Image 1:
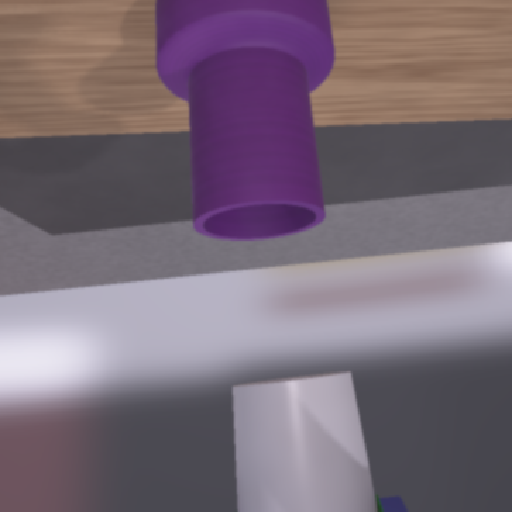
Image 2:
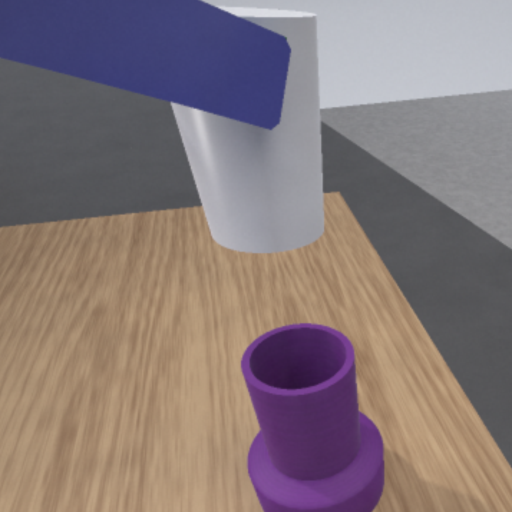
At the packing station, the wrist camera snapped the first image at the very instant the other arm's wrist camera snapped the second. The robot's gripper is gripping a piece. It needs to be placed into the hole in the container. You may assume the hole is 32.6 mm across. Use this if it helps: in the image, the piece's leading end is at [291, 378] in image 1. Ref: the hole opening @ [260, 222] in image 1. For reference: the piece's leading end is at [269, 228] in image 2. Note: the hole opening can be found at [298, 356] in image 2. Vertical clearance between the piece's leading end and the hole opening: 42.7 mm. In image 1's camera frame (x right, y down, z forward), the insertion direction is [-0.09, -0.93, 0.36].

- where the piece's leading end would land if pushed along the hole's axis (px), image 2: [293, 348]
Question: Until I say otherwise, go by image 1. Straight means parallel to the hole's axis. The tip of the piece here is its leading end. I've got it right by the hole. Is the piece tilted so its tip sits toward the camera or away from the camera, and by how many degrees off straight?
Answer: Tip toward the camera, 1.9°
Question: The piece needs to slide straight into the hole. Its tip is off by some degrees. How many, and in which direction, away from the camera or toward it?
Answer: 1.9 degrees, toward the camera.
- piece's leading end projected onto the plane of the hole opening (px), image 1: [276, 220]
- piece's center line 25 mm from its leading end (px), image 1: [304, 488]
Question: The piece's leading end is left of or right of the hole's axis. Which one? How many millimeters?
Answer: right, 4.7 mm
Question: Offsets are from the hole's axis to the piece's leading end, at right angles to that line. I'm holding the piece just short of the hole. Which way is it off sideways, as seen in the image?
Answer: Right.
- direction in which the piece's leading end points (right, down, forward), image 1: [-0.12, -0.94, 0.33]
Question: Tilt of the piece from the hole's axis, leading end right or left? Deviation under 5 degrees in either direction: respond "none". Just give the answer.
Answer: none
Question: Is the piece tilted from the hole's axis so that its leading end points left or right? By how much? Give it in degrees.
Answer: left, 1.3 degrees
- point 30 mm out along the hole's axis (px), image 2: [283, 277]
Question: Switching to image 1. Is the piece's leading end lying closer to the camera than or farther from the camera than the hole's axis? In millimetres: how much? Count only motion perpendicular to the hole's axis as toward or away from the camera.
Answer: closer, 0.6 mm
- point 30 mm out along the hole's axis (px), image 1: [269, 330]
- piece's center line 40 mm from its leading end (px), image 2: [238, 46]
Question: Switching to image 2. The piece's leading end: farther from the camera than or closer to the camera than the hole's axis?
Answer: farther
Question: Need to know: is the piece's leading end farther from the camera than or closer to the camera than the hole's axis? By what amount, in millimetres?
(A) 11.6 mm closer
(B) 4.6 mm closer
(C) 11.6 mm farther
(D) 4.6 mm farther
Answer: D
